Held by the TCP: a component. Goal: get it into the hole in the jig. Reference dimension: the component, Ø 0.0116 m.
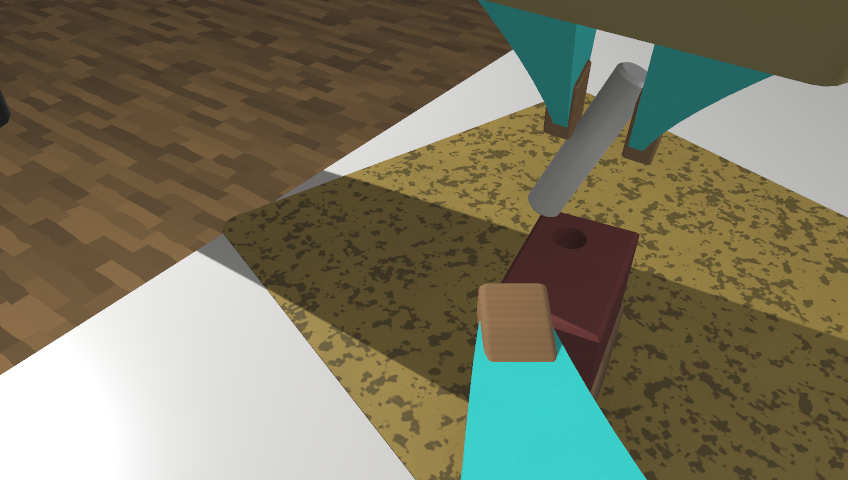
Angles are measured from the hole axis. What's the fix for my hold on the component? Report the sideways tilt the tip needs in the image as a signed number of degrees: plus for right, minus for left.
22.9°

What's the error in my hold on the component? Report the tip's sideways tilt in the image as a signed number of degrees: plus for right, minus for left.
-22.9°

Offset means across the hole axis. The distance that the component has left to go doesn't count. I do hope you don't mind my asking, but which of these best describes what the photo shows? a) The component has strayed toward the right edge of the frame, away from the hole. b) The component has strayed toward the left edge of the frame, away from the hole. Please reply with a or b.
b

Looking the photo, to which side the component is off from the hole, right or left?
Left

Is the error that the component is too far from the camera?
No

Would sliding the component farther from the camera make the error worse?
No

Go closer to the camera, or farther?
Farther.
